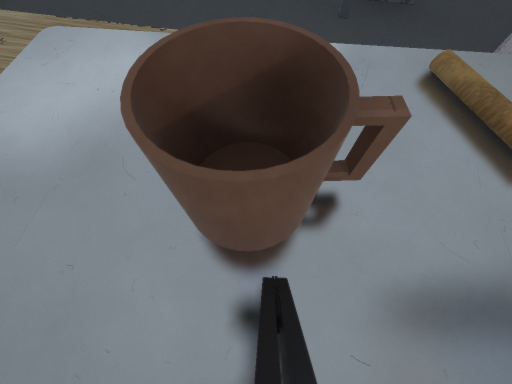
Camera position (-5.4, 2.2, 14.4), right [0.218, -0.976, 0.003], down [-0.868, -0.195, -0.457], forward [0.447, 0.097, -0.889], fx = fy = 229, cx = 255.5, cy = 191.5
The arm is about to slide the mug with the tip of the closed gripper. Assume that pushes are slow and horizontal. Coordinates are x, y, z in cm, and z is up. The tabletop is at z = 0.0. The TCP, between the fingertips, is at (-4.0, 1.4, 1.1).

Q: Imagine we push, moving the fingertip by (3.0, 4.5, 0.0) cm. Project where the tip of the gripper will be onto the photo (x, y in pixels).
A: (211, 216)

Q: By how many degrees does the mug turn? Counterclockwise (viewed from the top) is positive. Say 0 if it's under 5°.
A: -26

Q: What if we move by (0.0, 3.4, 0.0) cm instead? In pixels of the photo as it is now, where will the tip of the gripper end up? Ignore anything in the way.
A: (213, 269)
